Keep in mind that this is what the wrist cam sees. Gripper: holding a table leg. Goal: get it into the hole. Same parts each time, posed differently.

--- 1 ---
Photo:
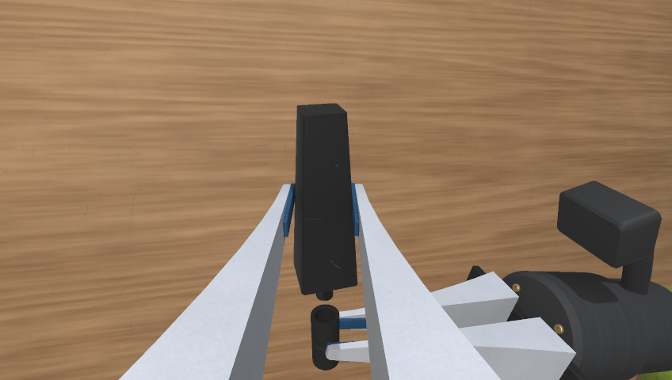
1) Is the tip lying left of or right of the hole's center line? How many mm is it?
0.0 mm
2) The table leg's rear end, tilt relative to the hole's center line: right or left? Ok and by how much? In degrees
0 deg

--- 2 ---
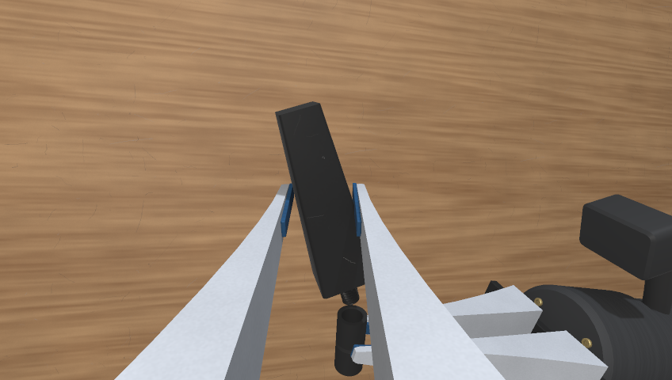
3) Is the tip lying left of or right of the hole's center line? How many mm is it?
left, 1.1 mm
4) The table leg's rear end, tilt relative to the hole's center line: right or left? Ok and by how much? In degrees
left, 17 deg

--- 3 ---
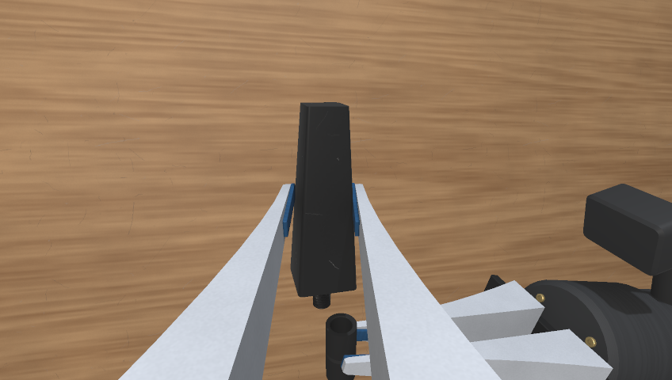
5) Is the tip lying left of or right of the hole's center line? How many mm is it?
left, 8.6 mm
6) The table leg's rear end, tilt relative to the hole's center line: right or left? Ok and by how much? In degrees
right, 1 deg

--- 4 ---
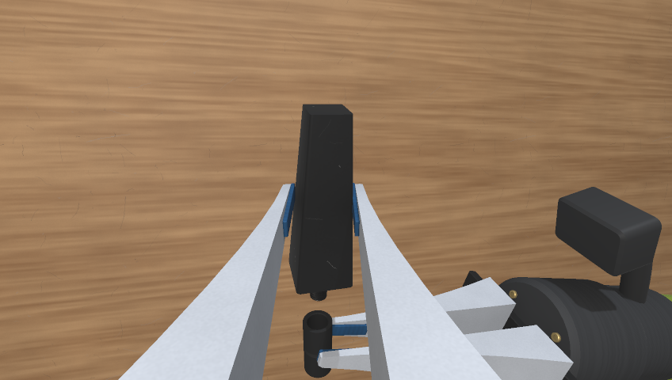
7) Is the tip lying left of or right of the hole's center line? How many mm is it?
right, 0.5 mm
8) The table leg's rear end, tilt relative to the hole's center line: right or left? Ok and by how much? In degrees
right, 2 deg

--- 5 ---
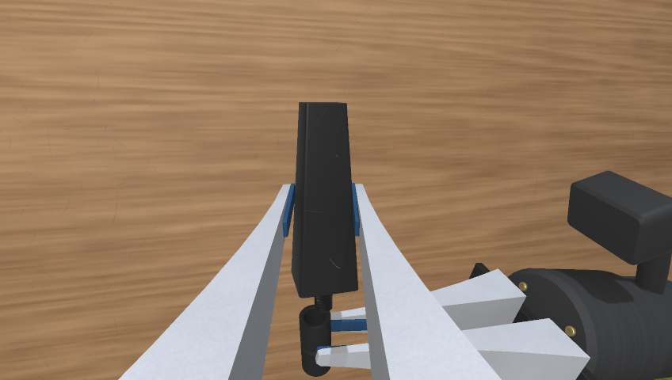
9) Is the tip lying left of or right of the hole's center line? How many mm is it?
right, 3.8 mm
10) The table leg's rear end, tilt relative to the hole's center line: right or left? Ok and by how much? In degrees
right, 1 deg

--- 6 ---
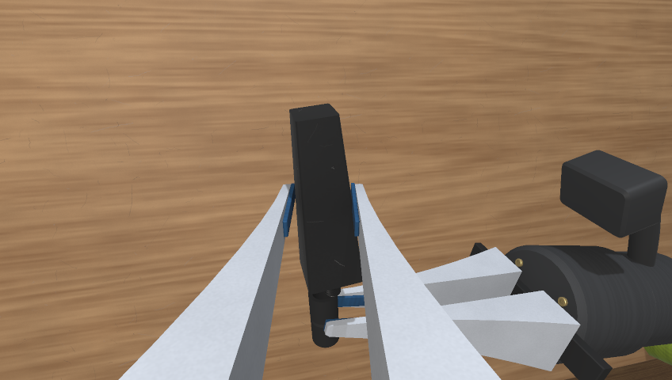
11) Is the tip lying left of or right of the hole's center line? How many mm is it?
right, 4.7 mm
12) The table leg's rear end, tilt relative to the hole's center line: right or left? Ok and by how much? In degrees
left, 2 deg

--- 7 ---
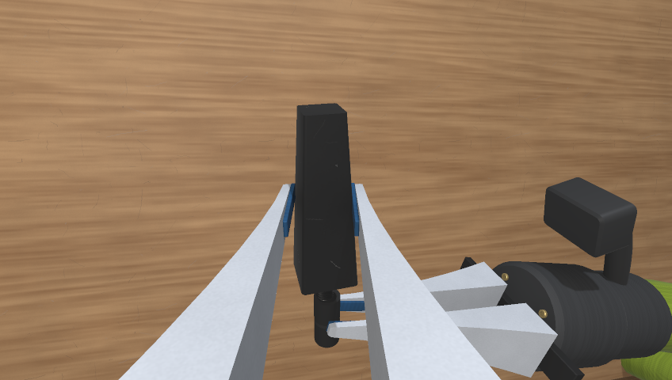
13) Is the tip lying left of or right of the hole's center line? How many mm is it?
left, 1.1 mm
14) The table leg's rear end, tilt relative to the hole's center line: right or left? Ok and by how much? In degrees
left, 1 deg

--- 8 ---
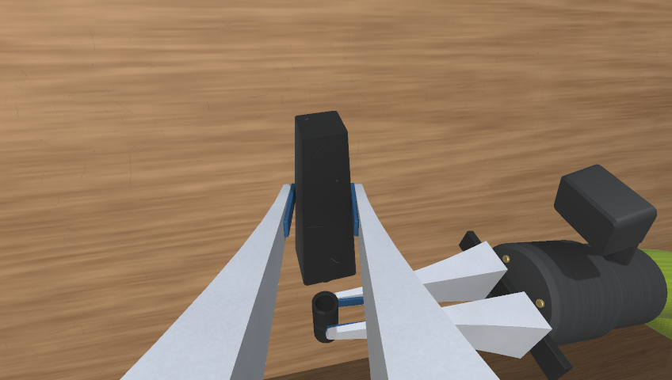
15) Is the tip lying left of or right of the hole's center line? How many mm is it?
right, 0.4 mm
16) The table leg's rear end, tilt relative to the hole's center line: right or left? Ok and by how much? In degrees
0 deg
